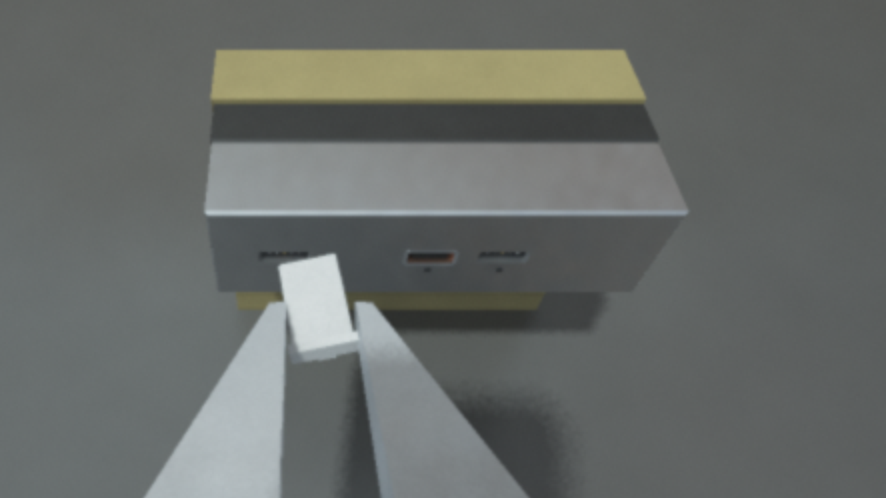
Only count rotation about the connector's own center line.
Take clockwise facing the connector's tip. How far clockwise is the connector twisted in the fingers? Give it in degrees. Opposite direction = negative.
7.7

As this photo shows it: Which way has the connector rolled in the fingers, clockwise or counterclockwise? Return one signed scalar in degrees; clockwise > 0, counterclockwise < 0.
-7.7

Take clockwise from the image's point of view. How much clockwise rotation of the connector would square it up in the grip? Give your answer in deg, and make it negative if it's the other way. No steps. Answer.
7.7

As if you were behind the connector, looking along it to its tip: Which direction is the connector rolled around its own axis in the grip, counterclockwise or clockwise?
counterclockwise
